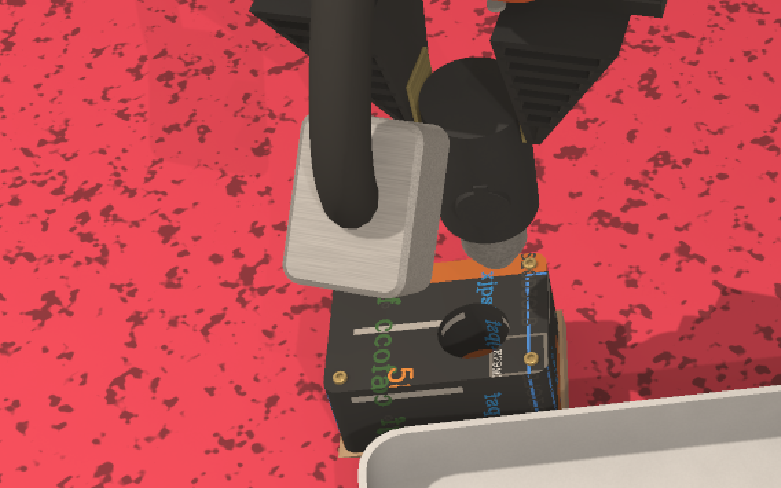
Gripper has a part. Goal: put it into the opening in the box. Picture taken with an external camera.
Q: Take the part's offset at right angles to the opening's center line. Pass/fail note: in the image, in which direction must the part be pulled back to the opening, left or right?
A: Left
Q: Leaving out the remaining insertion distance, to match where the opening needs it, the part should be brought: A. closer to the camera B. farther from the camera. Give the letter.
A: A
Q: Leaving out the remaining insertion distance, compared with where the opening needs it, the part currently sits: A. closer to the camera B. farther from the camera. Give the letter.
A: B
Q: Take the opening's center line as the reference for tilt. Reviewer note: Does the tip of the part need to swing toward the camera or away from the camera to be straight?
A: The tip needs to swing 8° toward the camera.
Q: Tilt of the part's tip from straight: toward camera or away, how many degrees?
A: Away, 8°
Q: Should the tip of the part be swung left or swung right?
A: It should be swung right.
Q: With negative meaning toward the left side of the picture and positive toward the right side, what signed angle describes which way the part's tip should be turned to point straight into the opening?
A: +2°
